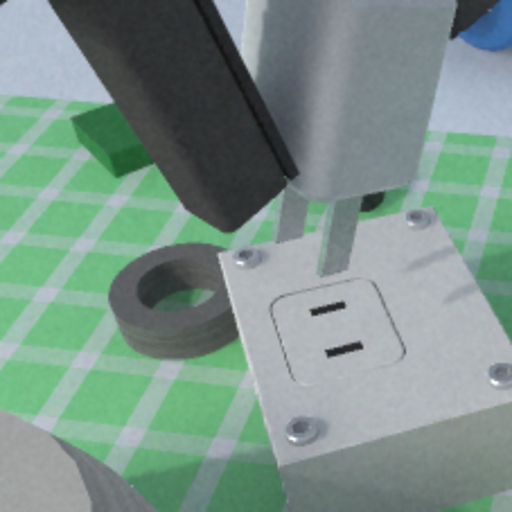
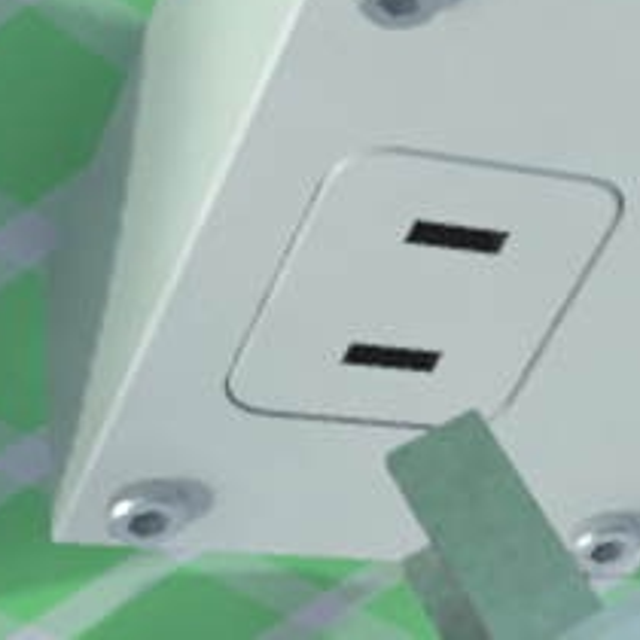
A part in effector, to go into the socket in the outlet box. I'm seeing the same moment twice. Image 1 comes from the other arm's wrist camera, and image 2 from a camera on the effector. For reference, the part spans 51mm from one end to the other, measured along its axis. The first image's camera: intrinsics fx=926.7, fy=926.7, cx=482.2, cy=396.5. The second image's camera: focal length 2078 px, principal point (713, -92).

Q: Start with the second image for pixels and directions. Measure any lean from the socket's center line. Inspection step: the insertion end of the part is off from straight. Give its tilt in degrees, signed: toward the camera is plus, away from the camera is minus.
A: 5°

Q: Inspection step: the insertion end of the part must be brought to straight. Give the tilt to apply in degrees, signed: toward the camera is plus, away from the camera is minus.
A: -5°

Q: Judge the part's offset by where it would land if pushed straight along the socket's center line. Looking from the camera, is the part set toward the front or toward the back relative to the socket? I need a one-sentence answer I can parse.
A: It is set toward the front.

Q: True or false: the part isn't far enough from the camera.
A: True

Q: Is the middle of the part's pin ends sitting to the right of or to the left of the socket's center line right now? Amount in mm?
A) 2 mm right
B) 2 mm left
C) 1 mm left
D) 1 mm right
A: B

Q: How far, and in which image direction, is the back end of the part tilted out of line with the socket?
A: 18° to the right

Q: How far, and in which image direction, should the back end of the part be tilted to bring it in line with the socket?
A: 18° to the left

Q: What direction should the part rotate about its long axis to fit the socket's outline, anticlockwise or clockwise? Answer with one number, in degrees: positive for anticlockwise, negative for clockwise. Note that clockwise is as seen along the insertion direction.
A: -27

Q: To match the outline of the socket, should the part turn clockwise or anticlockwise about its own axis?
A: clockwise
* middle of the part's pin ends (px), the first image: (309, 256)
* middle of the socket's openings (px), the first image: (336, 328)
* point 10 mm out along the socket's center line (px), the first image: (329, 289)
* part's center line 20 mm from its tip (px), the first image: (326, 154)
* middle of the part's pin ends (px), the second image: (436, 488)
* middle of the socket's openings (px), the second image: (424, 298)
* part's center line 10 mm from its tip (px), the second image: (512, 613)
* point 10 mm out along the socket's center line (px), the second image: (446, 411)
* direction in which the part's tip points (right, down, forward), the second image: [-0.54, -0.59, 0.60]
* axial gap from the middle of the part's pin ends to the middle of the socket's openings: 18 mm
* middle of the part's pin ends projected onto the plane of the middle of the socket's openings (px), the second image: (397, 281)
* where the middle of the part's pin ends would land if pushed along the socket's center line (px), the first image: (321, 327)

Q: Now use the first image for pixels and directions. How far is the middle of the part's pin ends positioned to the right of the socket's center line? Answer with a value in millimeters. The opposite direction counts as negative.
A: -3

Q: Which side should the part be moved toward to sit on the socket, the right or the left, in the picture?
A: right
